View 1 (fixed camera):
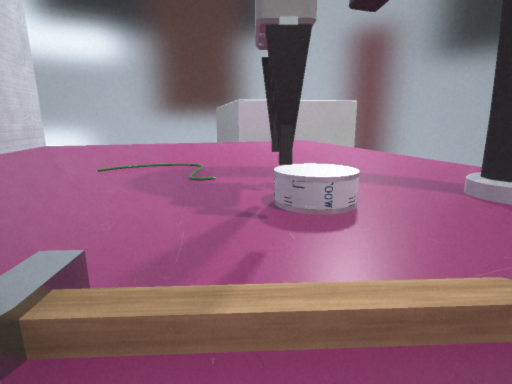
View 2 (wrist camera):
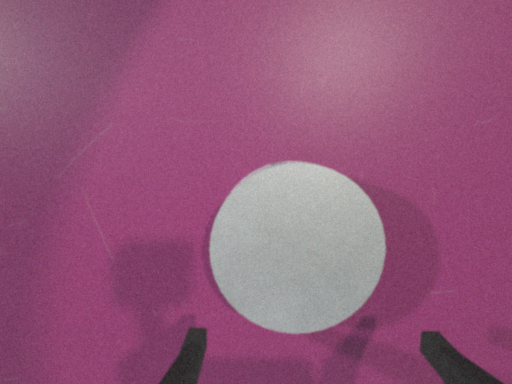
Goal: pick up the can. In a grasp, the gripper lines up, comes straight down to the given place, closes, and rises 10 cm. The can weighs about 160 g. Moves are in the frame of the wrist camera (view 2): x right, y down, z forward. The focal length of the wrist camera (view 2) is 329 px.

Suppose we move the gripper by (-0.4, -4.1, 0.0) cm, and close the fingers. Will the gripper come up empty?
Yes

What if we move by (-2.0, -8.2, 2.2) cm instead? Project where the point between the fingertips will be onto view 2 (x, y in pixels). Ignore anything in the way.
(267, 164)

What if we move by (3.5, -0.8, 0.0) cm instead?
(390, 323)

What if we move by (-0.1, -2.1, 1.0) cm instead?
(307, 287)
